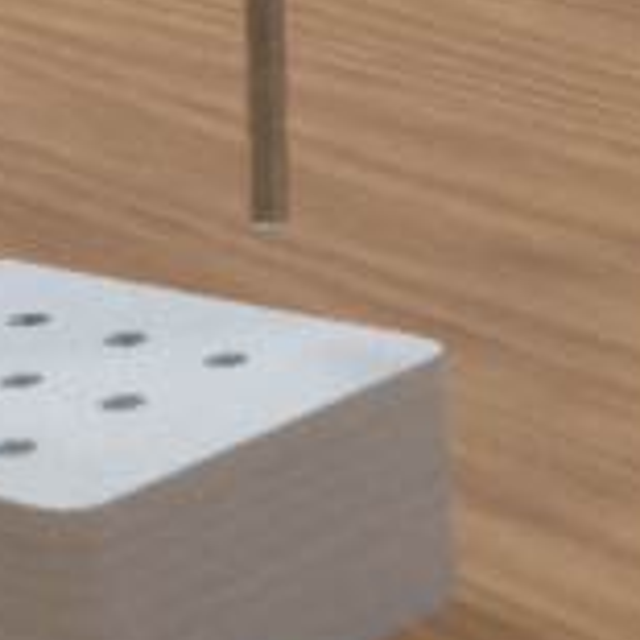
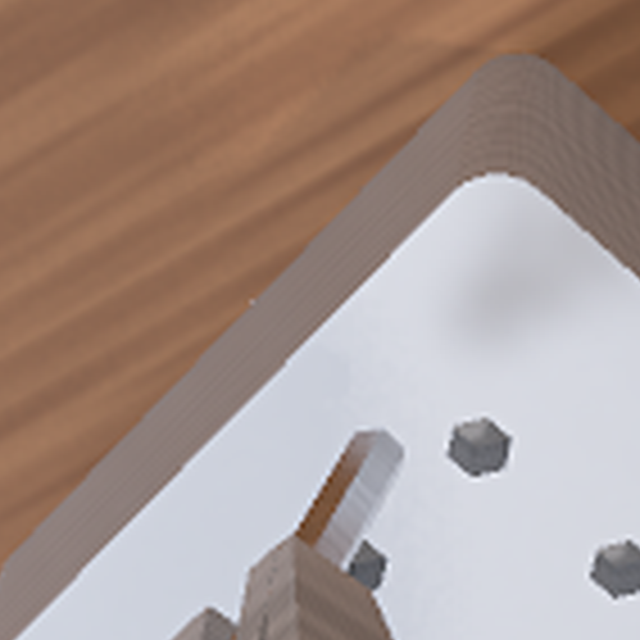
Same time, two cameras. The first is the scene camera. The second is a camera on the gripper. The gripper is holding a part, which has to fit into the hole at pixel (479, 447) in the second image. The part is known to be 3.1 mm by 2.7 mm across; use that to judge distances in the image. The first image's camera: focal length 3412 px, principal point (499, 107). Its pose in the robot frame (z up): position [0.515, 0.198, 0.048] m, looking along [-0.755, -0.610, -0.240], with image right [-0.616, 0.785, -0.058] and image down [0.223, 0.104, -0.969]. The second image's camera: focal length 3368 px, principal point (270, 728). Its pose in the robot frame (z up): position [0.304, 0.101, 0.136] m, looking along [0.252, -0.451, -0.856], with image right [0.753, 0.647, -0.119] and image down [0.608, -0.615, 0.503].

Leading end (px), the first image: (268, 221)
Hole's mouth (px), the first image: (226, 360)
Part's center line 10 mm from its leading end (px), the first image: (265, 83)
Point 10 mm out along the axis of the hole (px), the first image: (215, 224)
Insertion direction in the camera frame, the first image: [0.06, 0.97, 0.24]
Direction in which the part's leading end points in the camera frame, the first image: [0.01, 0.99, 0.11]
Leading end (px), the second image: (377, 453)
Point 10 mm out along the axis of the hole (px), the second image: (466, 533)
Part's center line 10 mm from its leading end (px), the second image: (331, 532)
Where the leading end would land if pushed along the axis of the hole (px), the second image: (392, 382)
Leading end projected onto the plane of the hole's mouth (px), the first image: (277, 336)
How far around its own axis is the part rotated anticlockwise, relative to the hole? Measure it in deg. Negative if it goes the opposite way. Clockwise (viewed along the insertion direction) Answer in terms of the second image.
-2
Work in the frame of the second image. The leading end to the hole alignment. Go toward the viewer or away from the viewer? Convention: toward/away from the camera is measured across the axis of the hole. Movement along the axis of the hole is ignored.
Away
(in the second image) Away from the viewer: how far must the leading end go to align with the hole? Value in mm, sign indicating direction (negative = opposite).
2.8
